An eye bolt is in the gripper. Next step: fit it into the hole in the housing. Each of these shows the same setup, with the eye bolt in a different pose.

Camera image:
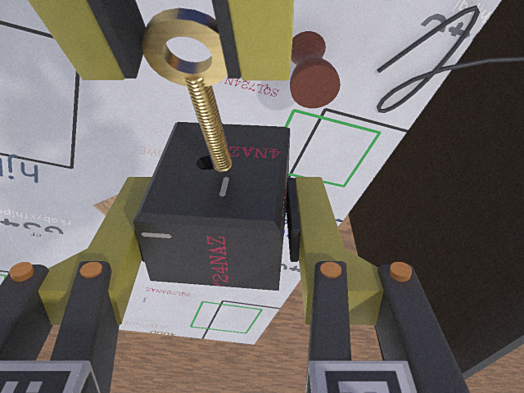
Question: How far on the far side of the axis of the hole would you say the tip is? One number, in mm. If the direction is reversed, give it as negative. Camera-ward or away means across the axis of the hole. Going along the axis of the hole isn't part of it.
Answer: -4.3
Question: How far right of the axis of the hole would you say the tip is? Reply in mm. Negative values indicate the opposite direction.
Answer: +3.7

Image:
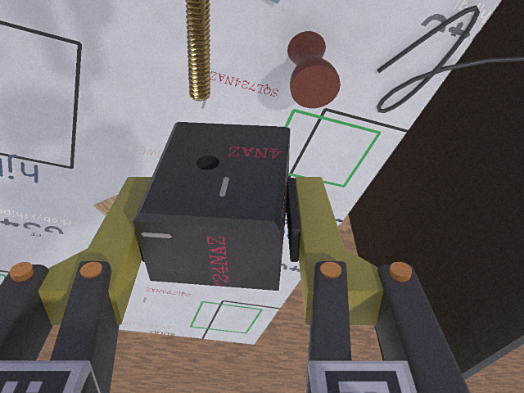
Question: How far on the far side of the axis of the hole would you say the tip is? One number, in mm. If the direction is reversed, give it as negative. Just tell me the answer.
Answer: -0.2
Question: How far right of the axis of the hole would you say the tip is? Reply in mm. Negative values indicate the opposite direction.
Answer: -0.1

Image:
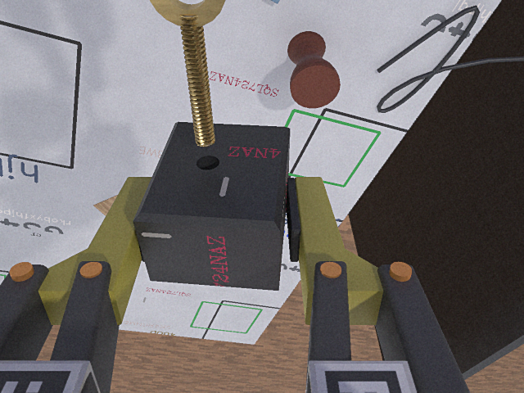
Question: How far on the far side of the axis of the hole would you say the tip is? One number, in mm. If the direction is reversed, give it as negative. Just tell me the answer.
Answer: 0.0
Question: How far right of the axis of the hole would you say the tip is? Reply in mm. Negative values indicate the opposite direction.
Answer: 0.0

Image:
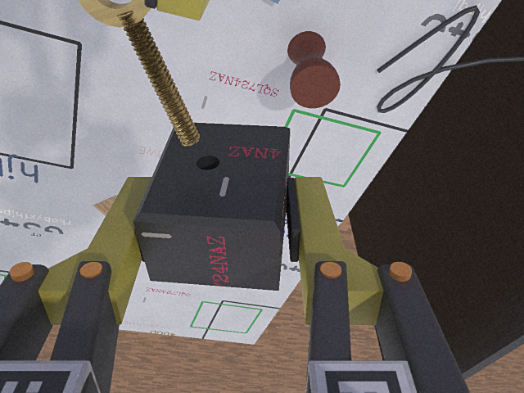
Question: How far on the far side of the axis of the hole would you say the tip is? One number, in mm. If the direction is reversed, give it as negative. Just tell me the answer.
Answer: -2.3
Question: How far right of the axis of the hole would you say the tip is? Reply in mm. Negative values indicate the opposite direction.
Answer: -3.4
